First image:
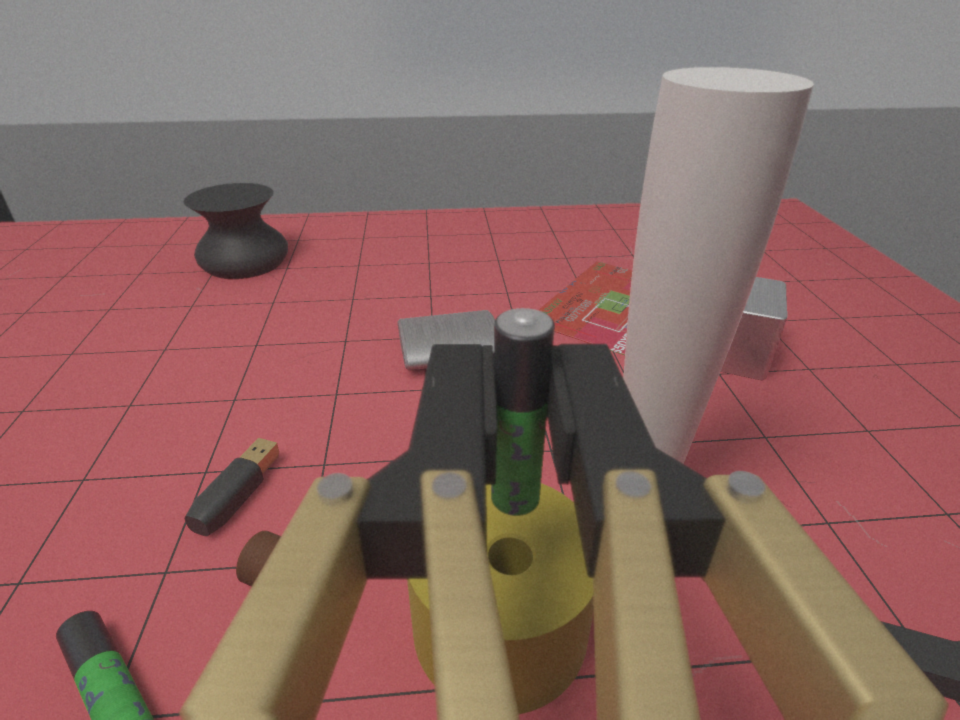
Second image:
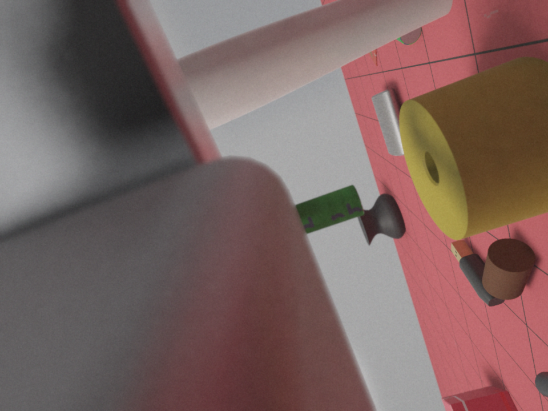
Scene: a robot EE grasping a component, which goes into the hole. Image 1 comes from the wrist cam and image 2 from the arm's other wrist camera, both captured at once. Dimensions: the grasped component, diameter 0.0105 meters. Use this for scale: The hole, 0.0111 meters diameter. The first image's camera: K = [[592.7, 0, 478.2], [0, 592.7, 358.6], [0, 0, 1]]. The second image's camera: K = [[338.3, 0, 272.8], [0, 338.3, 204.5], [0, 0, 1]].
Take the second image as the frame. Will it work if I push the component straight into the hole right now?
No. Move the component 2 mm toward the top of the picture and 4 mm to the far side. Then push it straight in.
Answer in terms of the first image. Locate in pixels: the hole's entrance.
(510, 553)
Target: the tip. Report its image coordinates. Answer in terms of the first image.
(515, 498)
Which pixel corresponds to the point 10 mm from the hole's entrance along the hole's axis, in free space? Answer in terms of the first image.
(511, 526)
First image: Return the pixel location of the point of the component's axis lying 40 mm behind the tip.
(523, 341)
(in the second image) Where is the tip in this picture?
(358, 199)
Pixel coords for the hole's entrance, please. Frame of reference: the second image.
(430, 167)
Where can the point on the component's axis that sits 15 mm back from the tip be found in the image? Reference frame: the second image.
(315, 214)
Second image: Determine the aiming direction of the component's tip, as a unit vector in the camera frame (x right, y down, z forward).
[0.93, -0.33, -0.15]
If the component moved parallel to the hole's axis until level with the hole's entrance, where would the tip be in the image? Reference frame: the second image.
(436, 172)
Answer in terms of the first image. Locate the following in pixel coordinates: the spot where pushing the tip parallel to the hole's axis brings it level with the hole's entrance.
(511, 570)
